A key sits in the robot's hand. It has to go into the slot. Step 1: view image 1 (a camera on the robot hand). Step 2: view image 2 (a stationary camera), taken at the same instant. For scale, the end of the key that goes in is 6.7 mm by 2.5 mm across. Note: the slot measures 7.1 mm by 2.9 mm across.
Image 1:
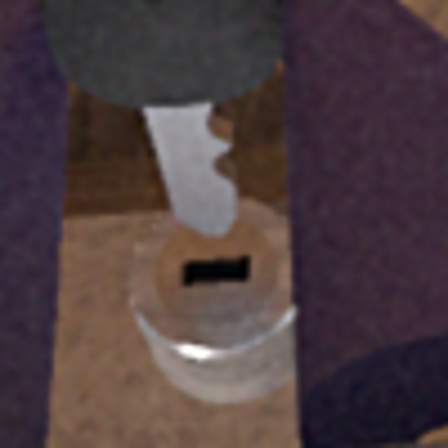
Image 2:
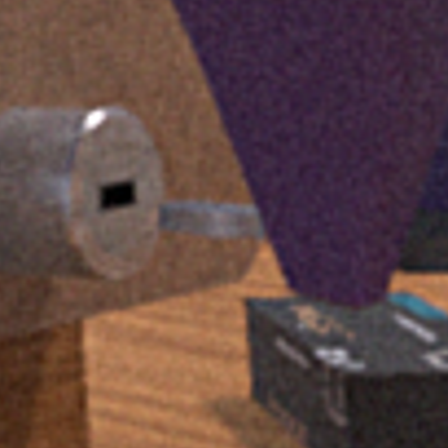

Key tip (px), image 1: x=215, y=223
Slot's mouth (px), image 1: x=216, y=271
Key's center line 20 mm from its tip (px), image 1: x=184, y=94
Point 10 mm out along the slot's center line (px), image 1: x=201, y=220
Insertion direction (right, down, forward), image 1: [0.14, 0.66, 0.74]
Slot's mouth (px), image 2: x=117, y=195
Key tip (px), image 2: x=164, y=215
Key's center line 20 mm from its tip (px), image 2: x=336, y=232
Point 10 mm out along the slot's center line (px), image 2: x=198, y=199
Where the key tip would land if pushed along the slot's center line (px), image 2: x=113, y=212
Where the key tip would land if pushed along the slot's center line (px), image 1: x=224, y=255
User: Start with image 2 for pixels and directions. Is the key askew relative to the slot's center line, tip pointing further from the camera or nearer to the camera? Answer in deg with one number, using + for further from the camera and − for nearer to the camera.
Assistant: 0.2
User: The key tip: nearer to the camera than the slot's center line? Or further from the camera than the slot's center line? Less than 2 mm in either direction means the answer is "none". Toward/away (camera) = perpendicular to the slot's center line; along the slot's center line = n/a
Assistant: none
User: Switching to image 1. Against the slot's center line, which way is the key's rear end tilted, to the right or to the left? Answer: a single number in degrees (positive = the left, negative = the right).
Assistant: -1.0
